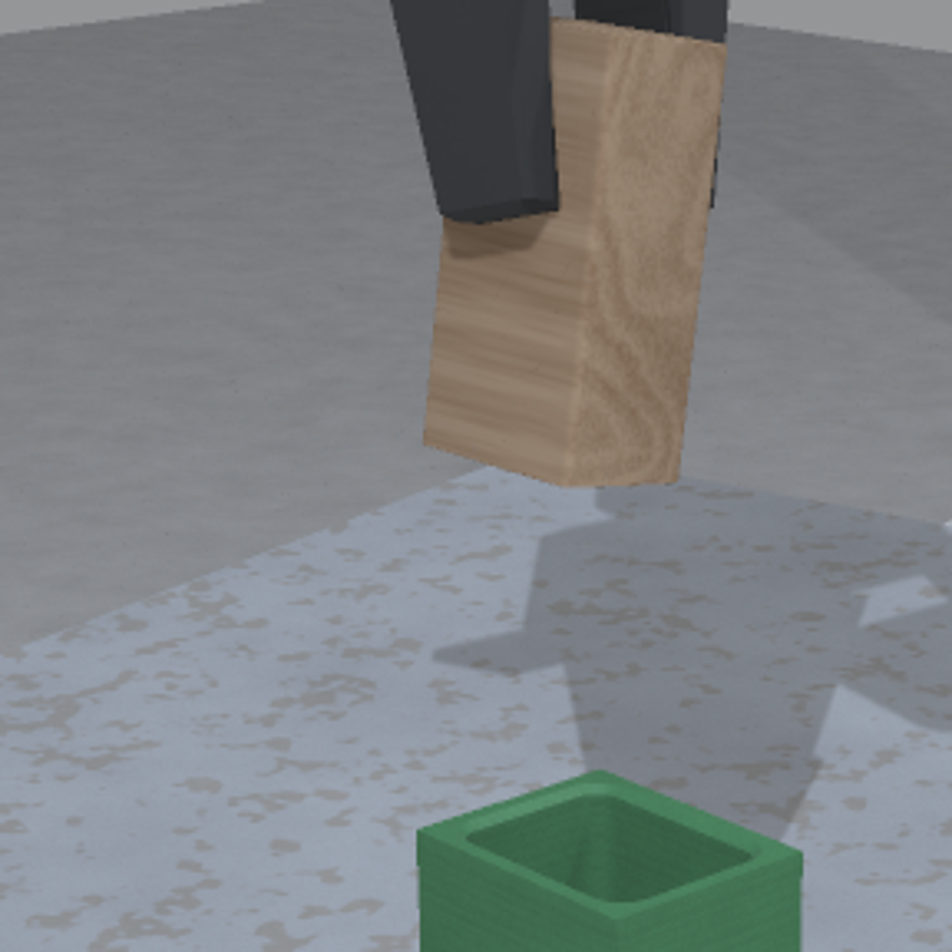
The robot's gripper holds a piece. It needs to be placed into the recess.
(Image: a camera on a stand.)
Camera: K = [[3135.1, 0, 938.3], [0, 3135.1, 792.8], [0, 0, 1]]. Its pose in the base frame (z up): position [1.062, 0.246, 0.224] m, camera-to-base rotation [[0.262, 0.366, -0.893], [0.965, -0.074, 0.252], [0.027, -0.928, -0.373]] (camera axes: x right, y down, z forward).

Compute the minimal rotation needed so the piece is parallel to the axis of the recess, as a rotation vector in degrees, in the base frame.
[8, 5, 0]
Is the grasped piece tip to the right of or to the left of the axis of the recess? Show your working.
Leading end at [550, 463], recess at [608, 840]
Gap along the axis ≈ 55.0 mm
Pushed straight in, it lands at [557, 831]
Its miss has a component of 50.9 px left
Scale that way ≈ 7.0 px/mm
Offset = 50.9 / 7.0 = 7.3 mm
So: left
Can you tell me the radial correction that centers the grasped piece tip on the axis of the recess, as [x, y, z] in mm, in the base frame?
[4.6, 6.6, 0.0]
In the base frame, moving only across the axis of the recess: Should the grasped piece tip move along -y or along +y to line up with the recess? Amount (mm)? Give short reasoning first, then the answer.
Move right ≈ 7.3 mm, along [0.15, 0.99, 0.00]
Move to the far side ≈ -3.5 mm, along [-0.99, 0.15, 0.00]
y: 7.3 × 0.99 + -3.5 × 0.15 = 6.7 mm
So: 6.7 mm +y
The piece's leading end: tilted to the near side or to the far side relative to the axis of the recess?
near side
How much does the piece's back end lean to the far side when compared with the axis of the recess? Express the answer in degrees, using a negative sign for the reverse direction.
+6
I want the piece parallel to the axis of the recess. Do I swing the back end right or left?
left
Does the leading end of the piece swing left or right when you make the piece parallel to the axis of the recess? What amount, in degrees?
7° right
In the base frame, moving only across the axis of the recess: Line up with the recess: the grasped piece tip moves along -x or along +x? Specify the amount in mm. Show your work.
Move right ≈ 7.3 mm, along [0.15, 0.99, 0.00]
Move to the far side ≈ -3.5 mm, along [-0.99, 0.15, 0.00]
x: 7.3 × 0.15 + -3.5 × -0.99 = 4.6 mm
So: 4.6 mm +x
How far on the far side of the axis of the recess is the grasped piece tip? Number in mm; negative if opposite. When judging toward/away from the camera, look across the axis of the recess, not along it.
+3.5
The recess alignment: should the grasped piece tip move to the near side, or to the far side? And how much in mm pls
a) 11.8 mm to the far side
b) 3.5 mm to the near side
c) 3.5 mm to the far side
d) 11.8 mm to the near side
b
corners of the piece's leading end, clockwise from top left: [418, 443], [535, 439], [681, 483], [565, 488]
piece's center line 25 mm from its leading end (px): [568, 281]
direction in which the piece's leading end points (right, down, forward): [-0.13, 0.96, 0.25]
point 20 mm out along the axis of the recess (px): [606, 709]
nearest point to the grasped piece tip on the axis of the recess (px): [603, 470]
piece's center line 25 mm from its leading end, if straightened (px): [546, 283]
